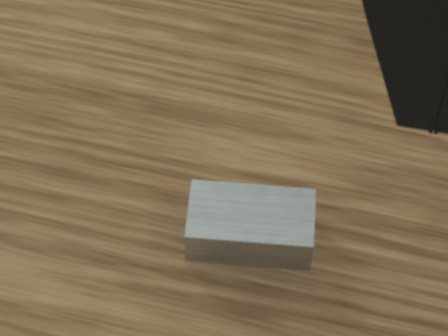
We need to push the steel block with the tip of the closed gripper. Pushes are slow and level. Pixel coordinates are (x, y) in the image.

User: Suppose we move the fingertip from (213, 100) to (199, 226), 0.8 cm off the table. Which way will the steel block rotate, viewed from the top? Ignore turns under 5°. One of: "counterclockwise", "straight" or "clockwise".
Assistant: counterclockwise
